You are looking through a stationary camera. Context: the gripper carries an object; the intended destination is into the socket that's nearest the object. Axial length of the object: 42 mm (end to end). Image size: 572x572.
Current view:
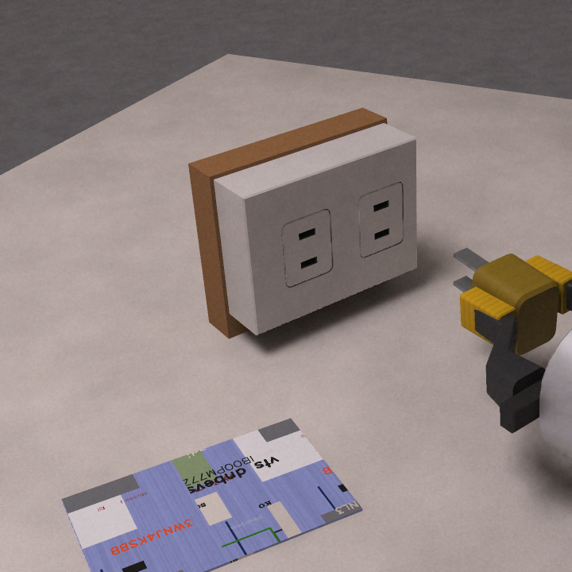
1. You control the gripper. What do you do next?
Tilt the object's rear end 4 degrees up in the image, pivoting on its tip. Turn it 3 degrees clockwise, as seen from its rear end. Move the object 0.8 mm up in the image. Then slide it straight in.
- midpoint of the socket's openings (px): [381, 220]
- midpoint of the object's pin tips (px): [459, 265]
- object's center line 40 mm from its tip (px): [533, 318]
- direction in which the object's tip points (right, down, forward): [-0.52, -0.46, 0.72]
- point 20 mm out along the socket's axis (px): [413, 237]
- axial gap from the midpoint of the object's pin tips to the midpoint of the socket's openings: 47.0 mm
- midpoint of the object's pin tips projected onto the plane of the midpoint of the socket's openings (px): [381, 222]
